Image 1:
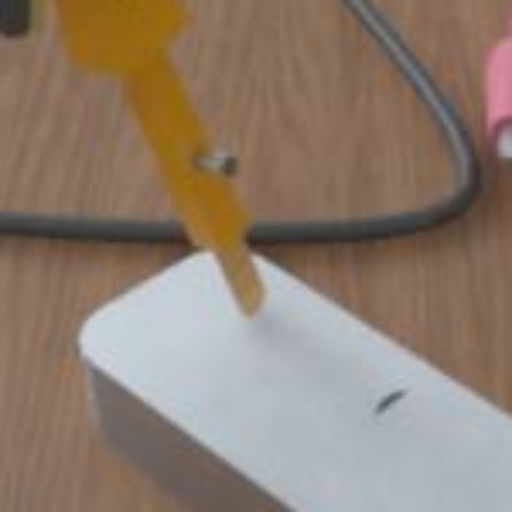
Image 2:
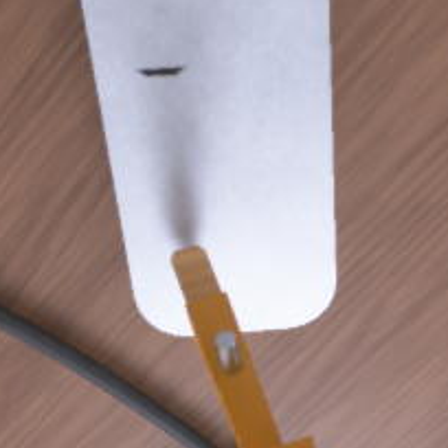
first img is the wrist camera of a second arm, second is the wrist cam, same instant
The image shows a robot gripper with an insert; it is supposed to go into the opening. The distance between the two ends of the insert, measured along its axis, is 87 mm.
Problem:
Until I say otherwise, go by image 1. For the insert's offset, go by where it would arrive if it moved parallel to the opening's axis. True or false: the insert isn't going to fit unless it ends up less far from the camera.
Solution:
True
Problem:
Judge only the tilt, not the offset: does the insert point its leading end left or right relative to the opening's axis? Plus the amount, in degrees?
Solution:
Right, 16.7°
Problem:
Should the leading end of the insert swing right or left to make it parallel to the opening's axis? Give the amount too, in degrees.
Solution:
Left, 16.7°
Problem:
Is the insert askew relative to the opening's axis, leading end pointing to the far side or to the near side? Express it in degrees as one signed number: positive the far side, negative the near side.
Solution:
+0.3
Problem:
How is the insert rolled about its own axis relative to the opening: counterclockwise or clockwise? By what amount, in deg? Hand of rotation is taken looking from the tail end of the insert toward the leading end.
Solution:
Counterclockwise, 6.4°
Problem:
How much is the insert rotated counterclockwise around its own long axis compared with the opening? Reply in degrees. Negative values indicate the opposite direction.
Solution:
+6.4
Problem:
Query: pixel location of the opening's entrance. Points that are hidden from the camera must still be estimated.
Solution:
(391, 399)
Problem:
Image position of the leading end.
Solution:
(256, 309)
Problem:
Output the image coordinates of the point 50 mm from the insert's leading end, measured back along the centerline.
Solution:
(143, 65)
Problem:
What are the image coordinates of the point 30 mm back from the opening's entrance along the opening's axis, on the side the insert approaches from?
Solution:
(393, 254)
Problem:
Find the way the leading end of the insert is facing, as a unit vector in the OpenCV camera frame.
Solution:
[0.23, 0.66, 0.71]
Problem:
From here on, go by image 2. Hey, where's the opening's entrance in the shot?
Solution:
(160, 72)
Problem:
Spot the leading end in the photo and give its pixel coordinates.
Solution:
(185, 249)
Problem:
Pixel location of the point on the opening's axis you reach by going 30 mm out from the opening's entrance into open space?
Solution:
(160, 157)
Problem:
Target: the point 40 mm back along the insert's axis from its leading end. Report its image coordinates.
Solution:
(246, 408)
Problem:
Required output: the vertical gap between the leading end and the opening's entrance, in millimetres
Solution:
0.5 mm
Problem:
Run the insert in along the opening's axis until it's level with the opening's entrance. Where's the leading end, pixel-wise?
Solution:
(185, 247)
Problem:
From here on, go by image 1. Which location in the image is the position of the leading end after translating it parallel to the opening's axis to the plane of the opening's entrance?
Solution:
(256, 311)
